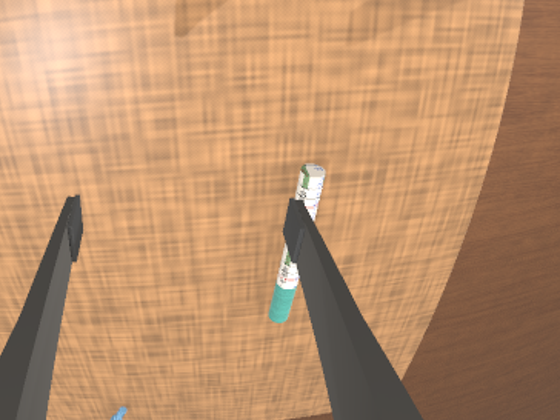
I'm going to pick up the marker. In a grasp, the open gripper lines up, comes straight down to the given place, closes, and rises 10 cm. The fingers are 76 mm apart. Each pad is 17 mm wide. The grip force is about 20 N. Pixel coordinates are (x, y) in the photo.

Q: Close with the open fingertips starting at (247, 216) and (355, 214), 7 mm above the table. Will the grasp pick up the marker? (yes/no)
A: yes
